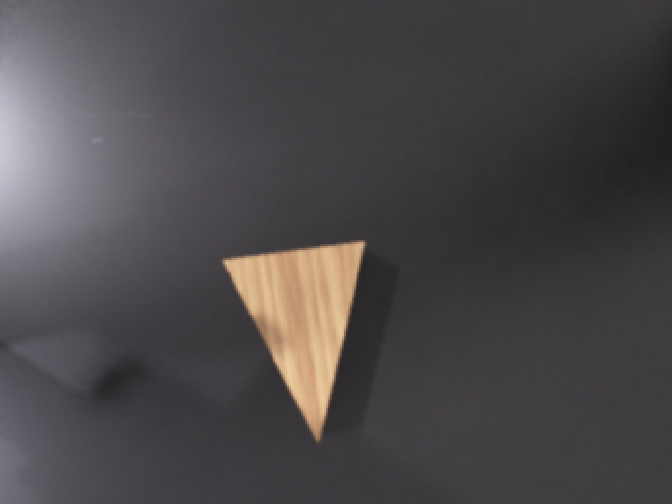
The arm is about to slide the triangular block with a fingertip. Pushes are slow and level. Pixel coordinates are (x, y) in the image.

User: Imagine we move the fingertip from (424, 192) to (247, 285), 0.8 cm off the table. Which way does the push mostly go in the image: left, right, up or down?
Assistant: left

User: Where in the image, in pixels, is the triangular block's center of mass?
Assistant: (303, 316)

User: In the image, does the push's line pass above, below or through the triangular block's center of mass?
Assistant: Above it

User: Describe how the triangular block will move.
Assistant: It slides, and turns counterclockwise by about 50° (seen from above).
